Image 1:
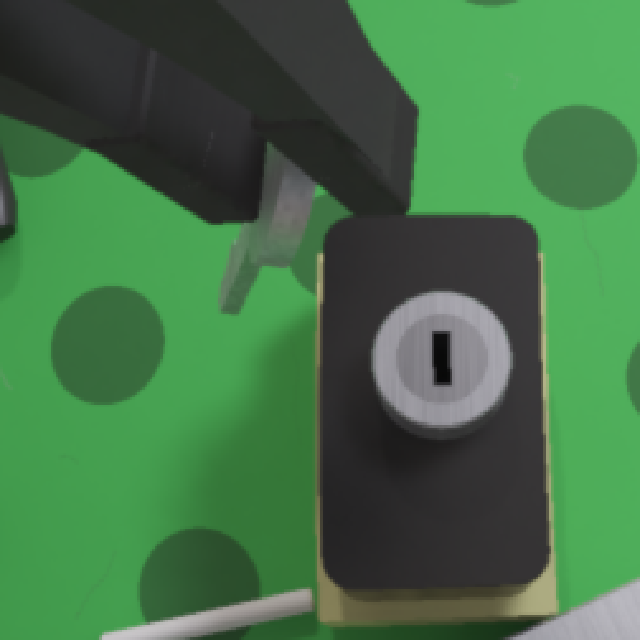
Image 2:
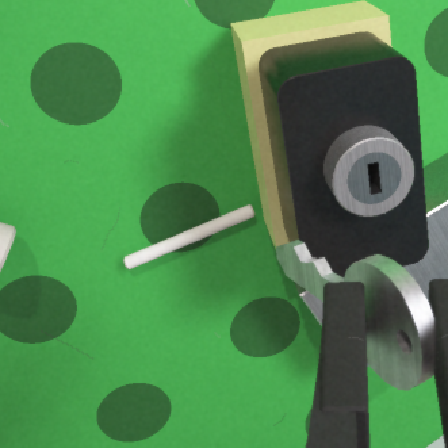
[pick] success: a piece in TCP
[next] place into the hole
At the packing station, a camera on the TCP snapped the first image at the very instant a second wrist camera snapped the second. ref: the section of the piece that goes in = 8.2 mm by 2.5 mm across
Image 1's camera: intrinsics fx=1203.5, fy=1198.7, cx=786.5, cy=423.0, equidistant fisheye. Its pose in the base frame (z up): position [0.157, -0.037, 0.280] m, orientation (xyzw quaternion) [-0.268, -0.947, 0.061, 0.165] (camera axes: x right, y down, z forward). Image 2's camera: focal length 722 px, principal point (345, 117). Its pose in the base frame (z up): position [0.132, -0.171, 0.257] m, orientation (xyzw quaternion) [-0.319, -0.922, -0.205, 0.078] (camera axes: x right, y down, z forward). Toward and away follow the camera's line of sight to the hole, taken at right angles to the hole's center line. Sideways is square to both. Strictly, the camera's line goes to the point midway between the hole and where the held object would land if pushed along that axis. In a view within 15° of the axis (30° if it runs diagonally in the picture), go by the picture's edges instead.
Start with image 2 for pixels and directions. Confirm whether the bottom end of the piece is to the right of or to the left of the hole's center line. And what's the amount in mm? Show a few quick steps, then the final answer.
Leading end at (281, 250), hole at (374, 178)
Gap along the axis ≈ 26.5 mm
Pushed straight in, it lands at (260, 196)
Its miss has a component of 107.7 px to the left
Scale that way ≈ 4.08 px/mm
Offset = 107.7 / 4.08 = 26.4 mm
Answer: Left, 26.4 mm

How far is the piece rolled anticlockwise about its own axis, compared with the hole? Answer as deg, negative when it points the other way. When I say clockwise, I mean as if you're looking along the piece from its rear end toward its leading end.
-3

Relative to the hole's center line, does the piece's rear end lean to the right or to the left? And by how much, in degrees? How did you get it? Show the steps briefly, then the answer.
Leading end at (281, 250)
30 mm back along its center line: (365, 305)
If it were straight, that would be at (315, 337)
The difference has a component of 57.6 px to the right
At about 5.85 px/mm, that's 57.6 / 5.85 = 9.8 mm
Its rear end leans asin(9.8 / 30) = 19° that way, so its leading end points to the left
Answer: Right, 19 degrees
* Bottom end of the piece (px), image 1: (228, 293)
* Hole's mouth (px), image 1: (441, 358)
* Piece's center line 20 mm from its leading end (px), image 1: (257, 229)
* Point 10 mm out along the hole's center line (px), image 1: (442, 340)
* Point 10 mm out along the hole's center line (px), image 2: (387, 195)
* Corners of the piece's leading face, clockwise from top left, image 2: (275, 246), (286, 243), (287, 253), (277, 257)
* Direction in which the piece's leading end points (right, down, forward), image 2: [-0.56, -0.17, 0.81]
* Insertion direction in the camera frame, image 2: [-0.27, -0.33, 0.90]
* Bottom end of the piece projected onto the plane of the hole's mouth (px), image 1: (256, 347)

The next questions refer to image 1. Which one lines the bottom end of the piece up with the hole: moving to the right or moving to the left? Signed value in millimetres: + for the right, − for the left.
27.4

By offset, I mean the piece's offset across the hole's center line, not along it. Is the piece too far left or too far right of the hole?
left
